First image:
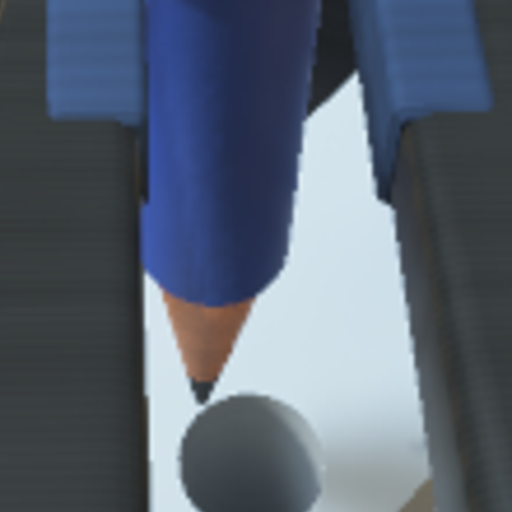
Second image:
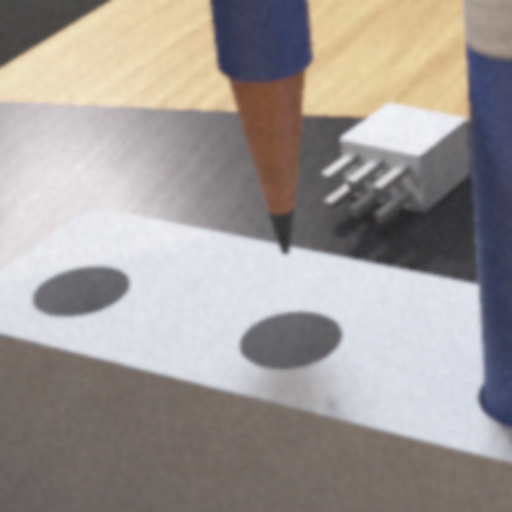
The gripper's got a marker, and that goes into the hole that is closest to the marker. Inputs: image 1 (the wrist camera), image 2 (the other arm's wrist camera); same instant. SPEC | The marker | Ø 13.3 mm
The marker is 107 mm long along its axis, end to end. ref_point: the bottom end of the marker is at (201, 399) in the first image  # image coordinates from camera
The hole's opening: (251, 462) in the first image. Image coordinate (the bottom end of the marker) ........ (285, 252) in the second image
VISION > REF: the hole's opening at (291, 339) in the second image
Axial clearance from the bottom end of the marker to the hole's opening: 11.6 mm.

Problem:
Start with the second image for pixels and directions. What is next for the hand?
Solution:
Tilt the marker's upper end 2 degrees away from the camera, pivoting on its lower end. Move the marker 5.2 mm toward the camera. Then slide it straight in.
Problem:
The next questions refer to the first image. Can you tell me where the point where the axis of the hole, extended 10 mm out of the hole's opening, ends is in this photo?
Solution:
(252, 419)
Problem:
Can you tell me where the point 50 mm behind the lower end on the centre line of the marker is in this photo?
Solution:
(220, 109)
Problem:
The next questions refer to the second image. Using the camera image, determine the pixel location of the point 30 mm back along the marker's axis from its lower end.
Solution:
(266, 67)
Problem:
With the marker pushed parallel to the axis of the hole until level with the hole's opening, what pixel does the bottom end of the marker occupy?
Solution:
(293, 319)
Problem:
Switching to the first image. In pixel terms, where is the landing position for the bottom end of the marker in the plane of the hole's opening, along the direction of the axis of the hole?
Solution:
(202, 449)
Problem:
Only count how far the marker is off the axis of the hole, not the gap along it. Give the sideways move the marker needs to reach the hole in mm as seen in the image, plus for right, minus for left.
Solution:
+5.1 mm
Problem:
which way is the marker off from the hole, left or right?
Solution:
left
